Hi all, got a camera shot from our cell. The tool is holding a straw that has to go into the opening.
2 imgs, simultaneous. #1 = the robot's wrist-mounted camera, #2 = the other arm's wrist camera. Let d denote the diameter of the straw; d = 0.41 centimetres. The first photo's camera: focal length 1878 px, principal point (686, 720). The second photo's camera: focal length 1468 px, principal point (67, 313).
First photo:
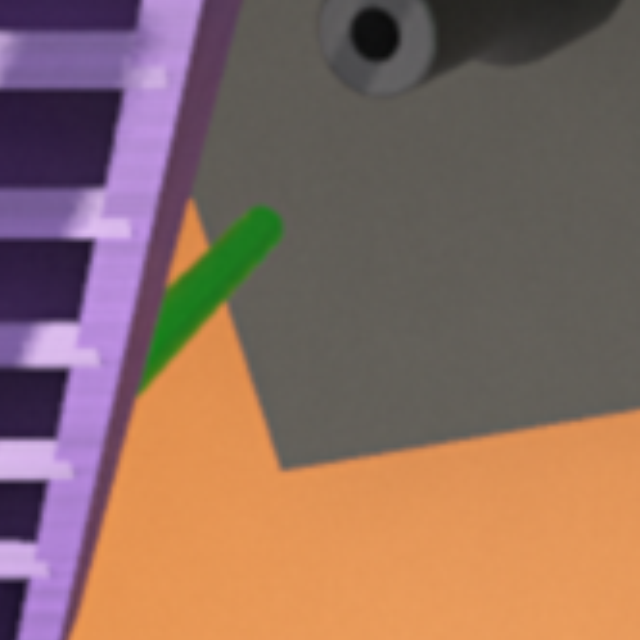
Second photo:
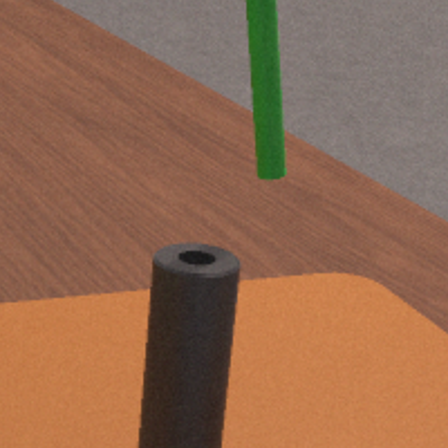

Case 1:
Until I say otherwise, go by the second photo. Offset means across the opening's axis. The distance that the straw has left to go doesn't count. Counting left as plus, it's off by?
-9 mm

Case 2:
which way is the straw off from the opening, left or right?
right

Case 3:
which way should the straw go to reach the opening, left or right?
left

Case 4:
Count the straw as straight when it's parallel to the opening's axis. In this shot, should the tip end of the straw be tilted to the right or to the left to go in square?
It should be tilted to the left.

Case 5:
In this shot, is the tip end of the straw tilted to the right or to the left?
It's tilted to the right.

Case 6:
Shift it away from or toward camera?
Toward
